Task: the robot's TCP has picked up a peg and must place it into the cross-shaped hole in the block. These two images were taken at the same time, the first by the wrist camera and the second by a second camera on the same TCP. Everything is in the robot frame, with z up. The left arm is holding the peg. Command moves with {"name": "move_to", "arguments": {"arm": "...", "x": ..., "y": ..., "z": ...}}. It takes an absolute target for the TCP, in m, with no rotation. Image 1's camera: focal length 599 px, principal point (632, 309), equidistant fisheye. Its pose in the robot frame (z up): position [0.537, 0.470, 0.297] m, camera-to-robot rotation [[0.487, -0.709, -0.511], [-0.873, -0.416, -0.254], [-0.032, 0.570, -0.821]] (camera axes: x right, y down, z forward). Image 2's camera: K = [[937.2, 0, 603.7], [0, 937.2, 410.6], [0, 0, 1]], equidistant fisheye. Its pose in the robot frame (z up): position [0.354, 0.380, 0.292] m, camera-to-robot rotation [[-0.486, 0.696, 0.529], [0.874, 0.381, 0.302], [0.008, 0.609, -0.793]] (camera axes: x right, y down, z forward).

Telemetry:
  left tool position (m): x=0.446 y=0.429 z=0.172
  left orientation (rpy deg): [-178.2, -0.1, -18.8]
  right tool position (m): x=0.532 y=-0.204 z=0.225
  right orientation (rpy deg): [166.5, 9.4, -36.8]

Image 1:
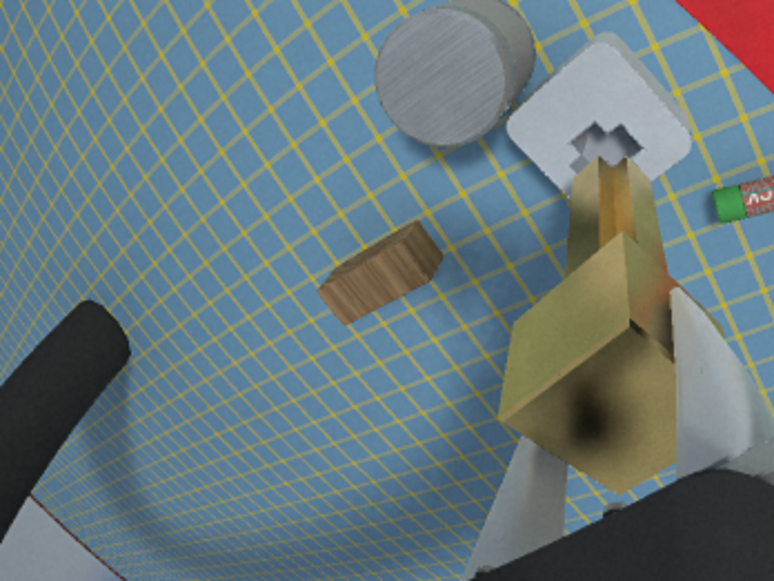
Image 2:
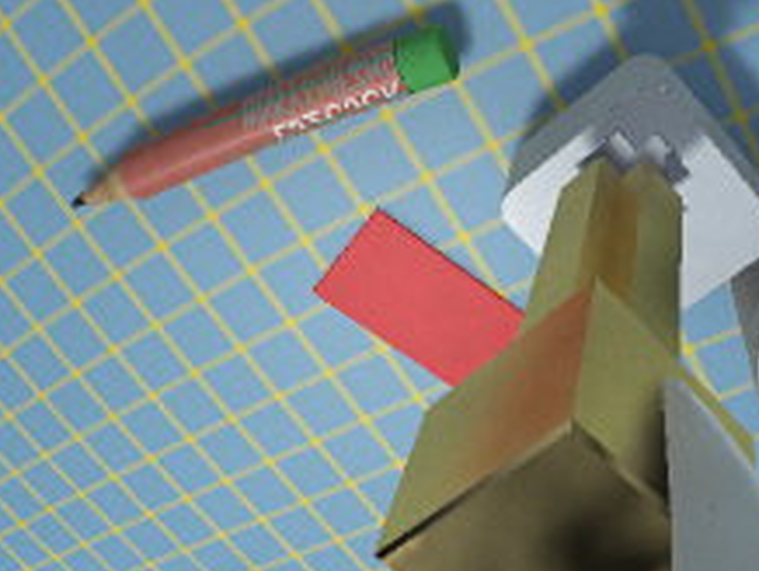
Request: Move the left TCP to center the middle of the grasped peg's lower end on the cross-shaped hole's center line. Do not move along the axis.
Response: {"name": "move_to", "arguments": {"arm": "left", "x": 0.448, "y": 0.435, "z": 0.172}}
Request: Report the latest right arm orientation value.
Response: [166.5, 9.4, -36.8]
